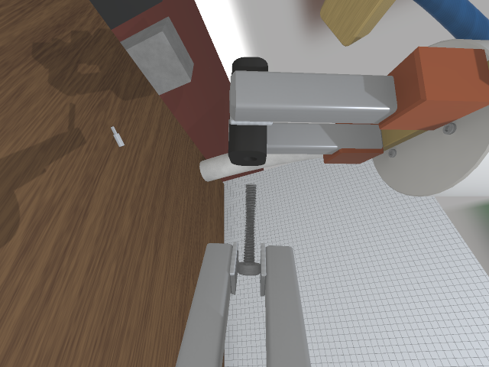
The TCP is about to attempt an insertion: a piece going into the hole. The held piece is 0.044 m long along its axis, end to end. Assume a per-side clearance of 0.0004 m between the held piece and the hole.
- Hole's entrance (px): (250, 159)
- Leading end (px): (251, 184)
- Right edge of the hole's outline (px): (257, 159)
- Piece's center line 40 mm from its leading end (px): (249, 264)
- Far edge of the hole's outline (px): (250, 161)
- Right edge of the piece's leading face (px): (256, 184)
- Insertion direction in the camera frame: [0.03, -0.99, 0.16]
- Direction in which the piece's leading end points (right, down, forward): [0.03, -0.99, 0.16]
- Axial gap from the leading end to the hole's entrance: 10 mm
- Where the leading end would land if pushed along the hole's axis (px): (251, 165)
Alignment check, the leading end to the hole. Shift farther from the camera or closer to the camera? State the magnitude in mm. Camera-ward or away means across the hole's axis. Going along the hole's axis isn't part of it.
Closer, 11 mm
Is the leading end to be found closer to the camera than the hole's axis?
No
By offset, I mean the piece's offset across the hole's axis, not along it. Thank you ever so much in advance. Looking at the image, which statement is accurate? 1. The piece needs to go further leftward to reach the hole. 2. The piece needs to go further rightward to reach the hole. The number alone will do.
1
